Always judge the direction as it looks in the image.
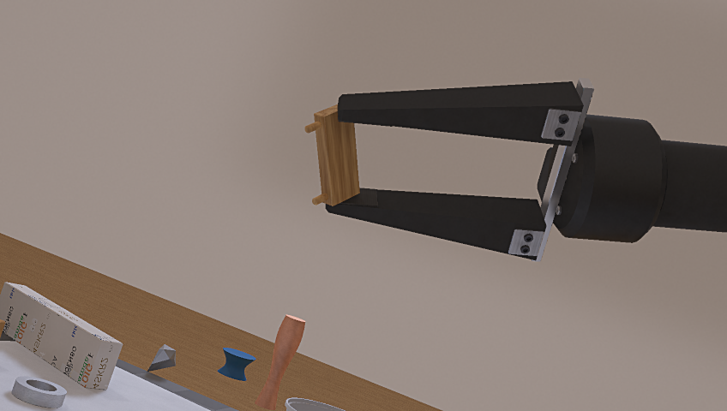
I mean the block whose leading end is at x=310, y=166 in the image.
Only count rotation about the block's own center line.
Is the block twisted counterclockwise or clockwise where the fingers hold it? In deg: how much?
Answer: 16° counterclockwise
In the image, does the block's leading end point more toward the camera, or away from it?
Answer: Toward
